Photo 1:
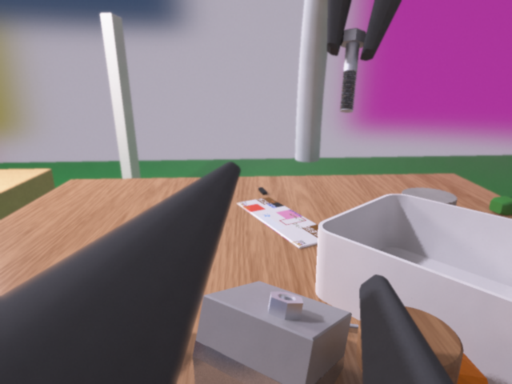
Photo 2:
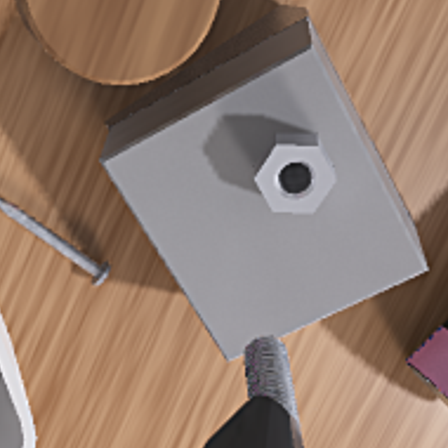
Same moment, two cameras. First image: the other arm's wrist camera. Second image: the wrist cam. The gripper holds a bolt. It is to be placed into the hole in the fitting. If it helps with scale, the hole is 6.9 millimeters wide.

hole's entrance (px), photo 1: (286, 297)
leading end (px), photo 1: (346, 111)
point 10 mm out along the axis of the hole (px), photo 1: (290, 275)
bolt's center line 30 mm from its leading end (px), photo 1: (352, 42)
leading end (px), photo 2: (265, 353)
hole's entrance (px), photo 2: (295, 179)
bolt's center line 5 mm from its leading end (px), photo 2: (268, 374)
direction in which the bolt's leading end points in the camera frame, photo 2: [0.01, -0.55, 0.83]
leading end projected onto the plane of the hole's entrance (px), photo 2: (261, 136)
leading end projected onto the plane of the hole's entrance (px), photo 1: (310, 304)
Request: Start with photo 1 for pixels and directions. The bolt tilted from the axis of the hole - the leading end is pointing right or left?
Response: right
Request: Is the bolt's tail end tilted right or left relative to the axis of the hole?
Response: left
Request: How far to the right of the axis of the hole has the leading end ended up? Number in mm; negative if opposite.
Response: 11
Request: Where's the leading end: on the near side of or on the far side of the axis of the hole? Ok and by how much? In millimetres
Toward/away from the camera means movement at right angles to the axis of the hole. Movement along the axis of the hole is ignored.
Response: near side, 3 mm
